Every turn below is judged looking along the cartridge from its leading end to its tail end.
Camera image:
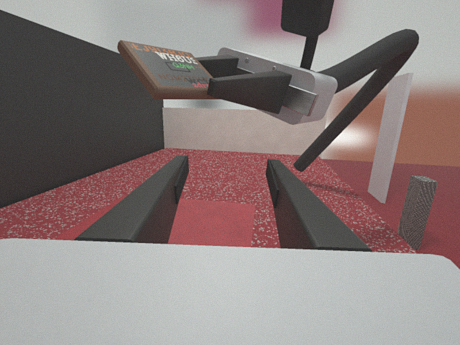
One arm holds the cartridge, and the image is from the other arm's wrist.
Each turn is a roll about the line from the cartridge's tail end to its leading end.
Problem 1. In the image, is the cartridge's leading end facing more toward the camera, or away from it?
Toward

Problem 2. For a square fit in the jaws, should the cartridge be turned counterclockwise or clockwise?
Counterclockwise
